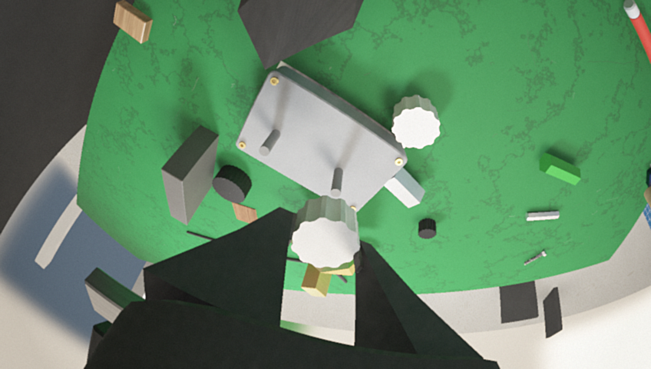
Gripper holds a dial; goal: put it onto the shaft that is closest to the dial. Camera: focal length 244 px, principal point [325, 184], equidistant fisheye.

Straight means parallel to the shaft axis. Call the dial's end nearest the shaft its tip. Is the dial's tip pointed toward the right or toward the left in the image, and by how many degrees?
Toward the left, 3°

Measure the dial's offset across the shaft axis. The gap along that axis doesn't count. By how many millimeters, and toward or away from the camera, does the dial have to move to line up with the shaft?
6.1 mm away from the camera.

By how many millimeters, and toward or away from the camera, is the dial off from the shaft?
6.1 mm toward the camera.

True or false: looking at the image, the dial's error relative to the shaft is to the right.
False

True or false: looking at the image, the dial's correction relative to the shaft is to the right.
True

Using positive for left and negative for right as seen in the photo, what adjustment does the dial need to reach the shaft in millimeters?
-2.4 mm

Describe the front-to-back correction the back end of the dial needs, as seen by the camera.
Leaning away from the camera

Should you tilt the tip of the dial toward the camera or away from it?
toward
